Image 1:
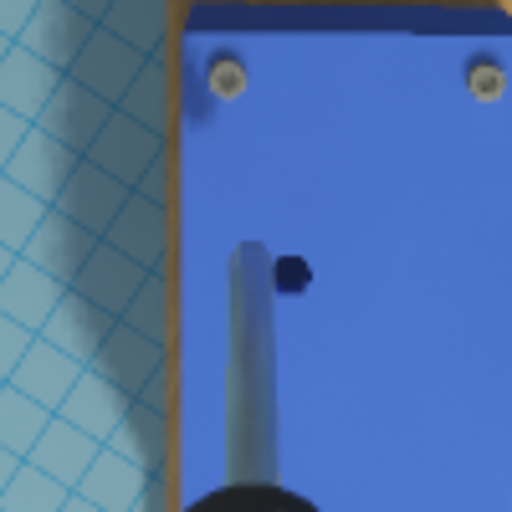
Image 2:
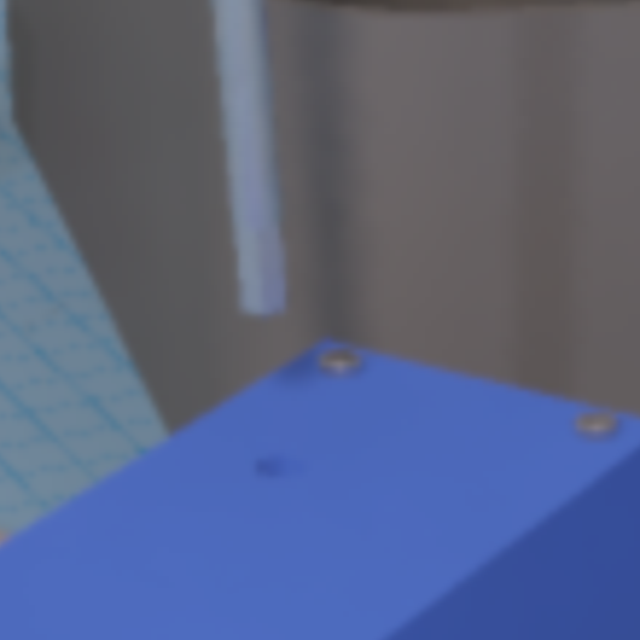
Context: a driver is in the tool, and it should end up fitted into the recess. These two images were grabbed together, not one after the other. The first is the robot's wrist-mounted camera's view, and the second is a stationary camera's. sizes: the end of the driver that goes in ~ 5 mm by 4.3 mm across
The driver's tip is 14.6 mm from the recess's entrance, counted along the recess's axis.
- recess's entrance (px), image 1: [290, 275]
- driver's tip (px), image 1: [250, 257]
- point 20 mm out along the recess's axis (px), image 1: [292, 315]
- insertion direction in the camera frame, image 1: [0.01, -0.24, 0.97]
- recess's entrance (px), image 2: [280, 466]
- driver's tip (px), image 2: [265, 306]
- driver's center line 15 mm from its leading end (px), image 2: [253, 173]
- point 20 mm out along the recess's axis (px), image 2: [275, 284]
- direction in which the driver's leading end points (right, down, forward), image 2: [-0.05, 0.82, 0.57]
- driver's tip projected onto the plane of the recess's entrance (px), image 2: [268, 437]
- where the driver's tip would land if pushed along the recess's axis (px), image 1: [251, 231]
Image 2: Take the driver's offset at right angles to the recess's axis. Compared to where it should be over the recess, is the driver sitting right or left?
left
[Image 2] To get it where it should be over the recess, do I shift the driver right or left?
right
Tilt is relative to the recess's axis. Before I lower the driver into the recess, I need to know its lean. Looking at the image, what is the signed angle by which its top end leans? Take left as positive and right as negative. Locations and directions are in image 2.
2.8°
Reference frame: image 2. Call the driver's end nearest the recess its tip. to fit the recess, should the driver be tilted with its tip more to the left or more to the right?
left
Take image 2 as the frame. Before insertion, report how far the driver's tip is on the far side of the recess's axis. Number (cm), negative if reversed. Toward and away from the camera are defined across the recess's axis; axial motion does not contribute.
0.72
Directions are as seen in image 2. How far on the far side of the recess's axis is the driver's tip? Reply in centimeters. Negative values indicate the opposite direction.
0.72
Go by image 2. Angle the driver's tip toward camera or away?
toward
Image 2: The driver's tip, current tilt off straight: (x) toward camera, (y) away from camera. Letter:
y
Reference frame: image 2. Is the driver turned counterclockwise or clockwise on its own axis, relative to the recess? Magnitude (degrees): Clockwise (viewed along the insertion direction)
Can't tell exactly from this view: probably between 15.0 degrees clockwise and 15.0 degrees counterclockwise. I'd look again from closer, or from another side.
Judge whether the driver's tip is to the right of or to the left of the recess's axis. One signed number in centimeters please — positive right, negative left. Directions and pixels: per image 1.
-0.48
